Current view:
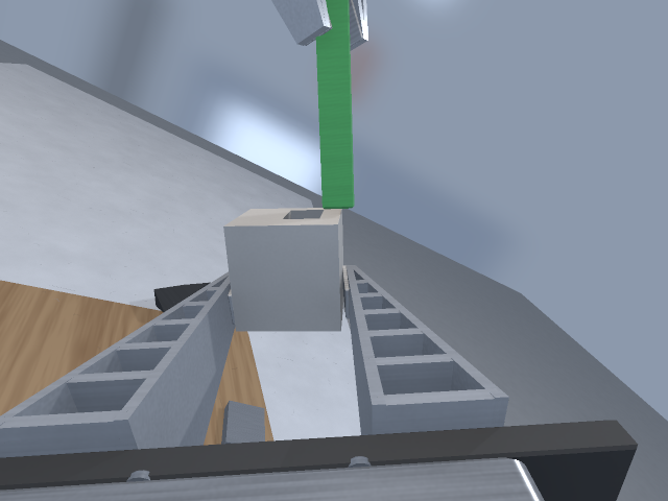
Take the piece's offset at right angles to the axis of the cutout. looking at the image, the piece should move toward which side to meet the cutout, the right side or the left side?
the left side
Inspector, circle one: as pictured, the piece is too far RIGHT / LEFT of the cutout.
Right
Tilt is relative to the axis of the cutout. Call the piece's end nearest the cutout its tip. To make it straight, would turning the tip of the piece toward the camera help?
No
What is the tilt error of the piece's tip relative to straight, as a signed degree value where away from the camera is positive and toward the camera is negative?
-9°
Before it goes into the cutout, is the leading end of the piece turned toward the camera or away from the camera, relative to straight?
toward
